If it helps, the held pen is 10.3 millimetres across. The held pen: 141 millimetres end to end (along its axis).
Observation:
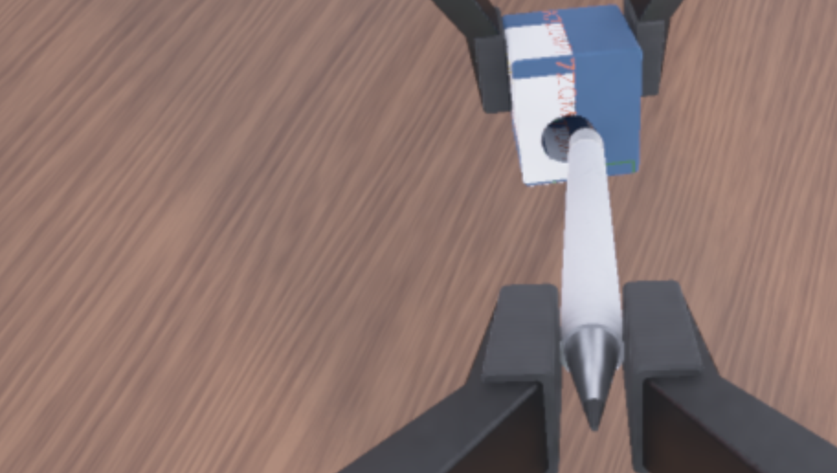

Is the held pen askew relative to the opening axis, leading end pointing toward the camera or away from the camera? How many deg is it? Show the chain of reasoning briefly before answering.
Leading end at (585, 144)
50 mm back along its center line: (587, 199)
If it were straight, that would be at (620, 249)
The difference has a component of 50.0 px toward the camera
At about 3.12 px/mm, that's 50.0 / 3.12 = 16.0 mm
Its tail end leans asin(16.0 / 50) = 19° that way, so its leading end points away from the camera
Final answer: away, 19 deg
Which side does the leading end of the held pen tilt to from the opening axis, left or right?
right
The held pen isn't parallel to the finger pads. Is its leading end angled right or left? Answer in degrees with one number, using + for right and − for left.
0
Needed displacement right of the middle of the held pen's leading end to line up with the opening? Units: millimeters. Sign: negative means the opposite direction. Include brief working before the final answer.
Leading end at (585, 144), opening at (568, 140)
Gap along the axis ≈ 1.5 mm
Pushed straight in, it lands at (585, 142)
Its miss has a component of 14.9 px right
Scale that way ≈ 3.3 px/mm
Offset = 14.9 / 3.3 = 4.5 mm
Final answer: -4.5
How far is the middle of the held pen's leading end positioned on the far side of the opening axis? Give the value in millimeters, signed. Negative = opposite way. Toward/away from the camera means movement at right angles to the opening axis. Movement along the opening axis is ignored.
+2.4
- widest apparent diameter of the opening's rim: 55 px
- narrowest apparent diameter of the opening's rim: 47 px
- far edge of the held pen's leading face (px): (589, 157)
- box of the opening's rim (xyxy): [541, 115, 595, 163]
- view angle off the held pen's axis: 15 deg
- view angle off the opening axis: 32 deg
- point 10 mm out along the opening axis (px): (574, 158)
